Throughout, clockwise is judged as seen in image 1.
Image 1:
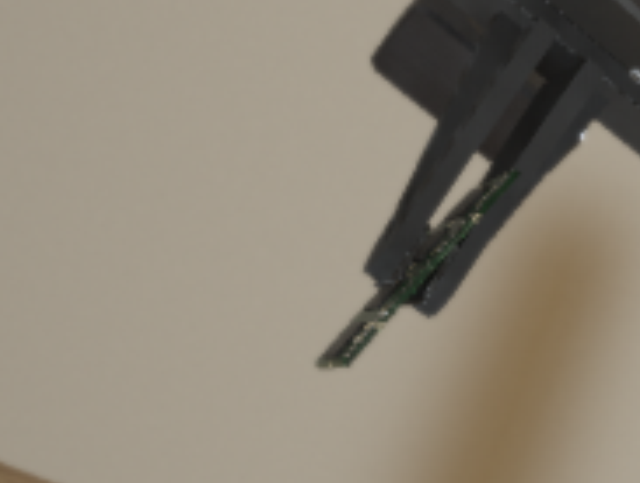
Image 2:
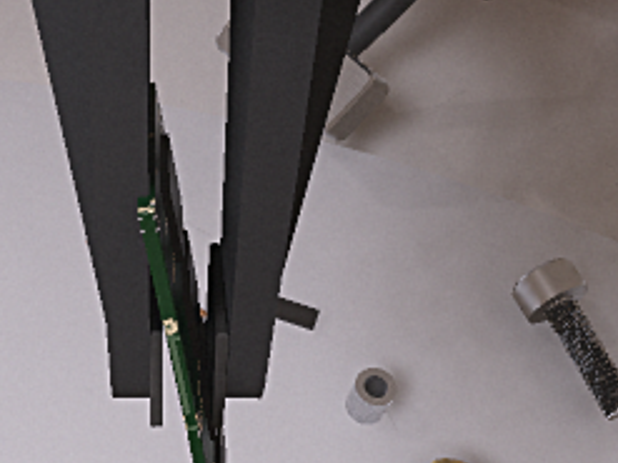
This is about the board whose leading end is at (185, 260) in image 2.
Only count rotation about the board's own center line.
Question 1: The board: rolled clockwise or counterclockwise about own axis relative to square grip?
clockwise
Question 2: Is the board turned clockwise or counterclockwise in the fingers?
clockwise
